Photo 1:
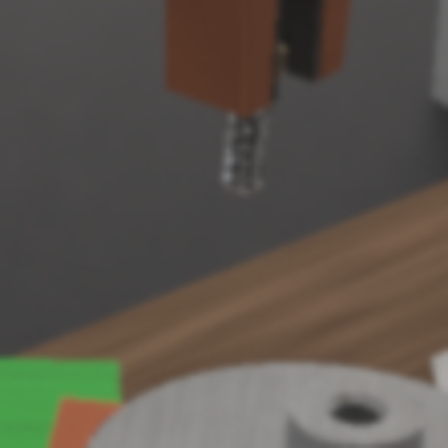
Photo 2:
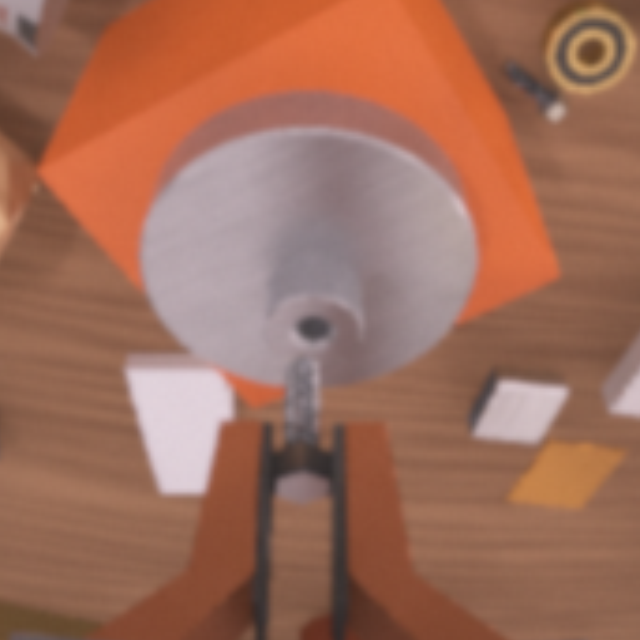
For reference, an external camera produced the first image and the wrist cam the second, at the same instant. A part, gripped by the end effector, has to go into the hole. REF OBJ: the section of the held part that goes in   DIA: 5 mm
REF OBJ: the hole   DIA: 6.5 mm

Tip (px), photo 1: [241, 184]
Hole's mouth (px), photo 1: [356, 408]
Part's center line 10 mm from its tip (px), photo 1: [249, 117]
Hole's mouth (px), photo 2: [313, 333]
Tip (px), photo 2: [302, 366]
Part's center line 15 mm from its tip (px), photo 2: [302, 447]
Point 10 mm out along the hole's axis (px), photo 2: [313, 372]
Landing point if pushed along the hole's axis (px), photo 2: [304, 251]
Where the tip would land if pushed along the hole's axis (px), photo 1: [230, 364]
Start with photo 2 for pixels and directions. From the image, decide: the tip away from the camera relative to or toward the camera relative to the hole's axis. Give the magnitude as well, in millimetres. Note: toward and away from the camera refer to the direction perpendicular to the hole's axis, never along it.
19.4 mm toward
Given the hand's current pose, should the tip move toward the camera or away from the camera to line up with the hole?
Away
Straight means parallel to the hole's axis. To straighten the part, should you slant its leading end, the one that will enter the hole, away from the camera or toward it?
away
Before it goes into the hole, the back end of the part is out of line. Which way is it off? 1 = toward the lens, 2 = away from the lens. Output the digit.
2
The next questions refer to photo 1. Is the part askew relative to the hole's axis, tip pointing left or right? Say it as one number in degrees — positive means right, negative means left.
-3
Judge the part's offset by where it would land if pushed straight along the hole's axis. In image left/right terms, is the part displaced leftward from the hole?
Yes
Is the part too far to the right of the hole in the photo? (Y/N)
N
